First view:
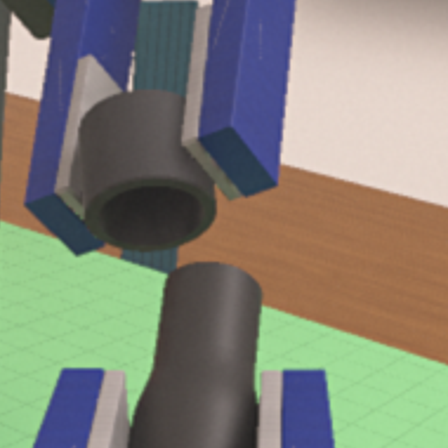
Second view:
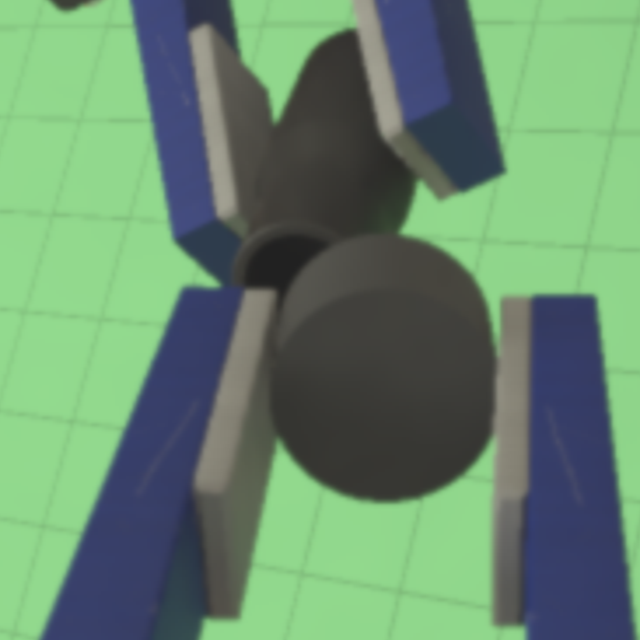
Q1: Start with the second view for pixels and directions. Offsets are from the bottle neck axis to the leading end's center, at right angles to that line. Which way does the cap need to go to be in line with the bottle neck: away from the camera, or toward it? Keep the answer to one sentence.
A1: It needs to go away from the camera.
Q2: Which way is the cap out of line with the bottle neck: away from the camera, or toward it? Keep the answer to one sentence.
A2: It is out of line toward the camera.
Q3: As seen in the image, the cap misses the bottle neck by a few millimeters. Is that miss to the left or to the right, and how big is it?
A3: To the right, 8.3 mm
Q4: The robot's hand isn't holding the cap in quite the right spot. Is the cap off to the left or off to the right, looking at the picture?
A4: It's off to the right.
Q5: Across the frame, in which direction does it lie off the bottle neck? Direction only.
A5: right
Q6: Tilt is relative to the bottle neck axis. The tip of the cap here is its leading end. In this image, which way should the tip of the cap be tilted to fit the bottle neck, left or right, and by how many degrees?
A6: Right, 4 degrees
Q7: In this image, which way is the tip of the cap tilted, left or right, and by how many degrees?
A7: Left, 4 degrees
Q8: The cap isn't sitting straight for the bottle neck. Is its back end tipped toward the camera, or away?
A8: Toward
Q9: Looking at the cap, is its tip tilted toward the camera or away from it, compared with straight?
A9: away
